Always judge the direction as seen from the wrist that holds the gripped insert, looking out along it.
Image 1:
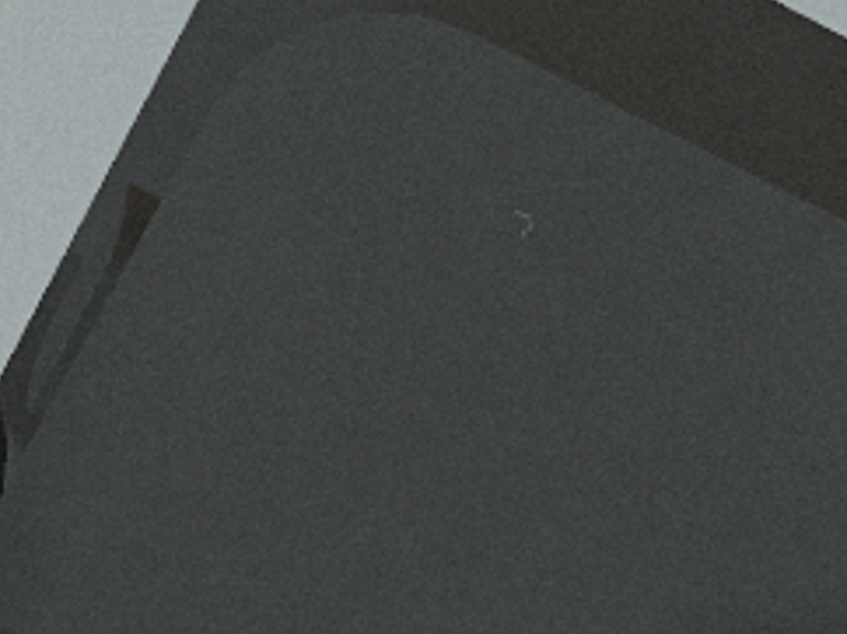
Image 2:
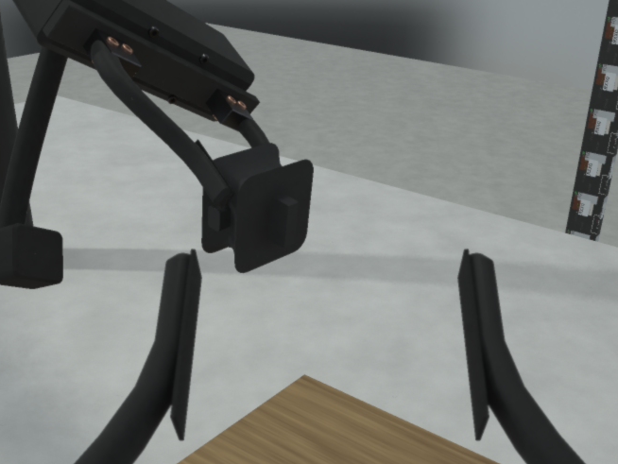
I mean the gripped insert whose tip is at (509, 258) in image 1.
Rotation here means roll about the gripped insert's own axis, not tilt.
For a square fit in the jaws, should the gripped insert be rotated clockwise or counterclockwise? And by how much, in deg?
counterclockwise, 29 deg
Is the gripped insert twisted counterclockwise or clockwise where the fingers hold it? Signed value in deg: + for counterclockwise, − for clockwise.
-29
